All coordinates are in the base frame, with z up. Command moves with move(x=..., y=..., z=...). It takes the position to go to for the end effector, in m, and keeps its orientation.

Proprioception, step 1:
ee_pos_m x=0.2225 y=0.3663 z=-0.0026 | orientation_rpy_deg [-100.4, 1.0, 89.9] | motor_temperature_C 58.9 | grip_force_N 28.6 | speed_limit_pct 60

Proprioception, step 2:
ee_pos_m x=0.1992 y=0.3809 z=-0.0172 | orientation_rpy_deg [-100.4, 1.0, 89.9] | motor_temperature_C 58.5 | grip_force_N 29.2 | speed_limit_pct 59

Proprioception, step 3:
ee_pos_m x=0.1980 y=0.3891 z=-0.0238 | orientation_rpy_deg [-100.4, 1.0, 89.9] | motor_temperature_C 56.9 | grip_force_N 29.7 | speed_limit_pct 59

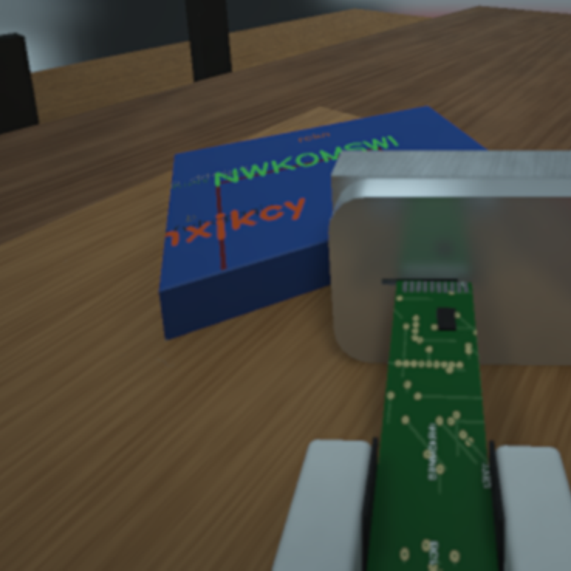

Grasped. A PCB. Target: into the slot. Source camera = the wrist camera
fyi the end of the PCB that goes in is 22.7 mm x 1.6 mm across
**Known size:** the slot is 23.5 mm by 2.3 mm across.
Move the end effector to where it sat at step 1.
move(x=0.2225, y=0.3663, z=-0.0026)
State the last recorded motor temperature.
56.9 C
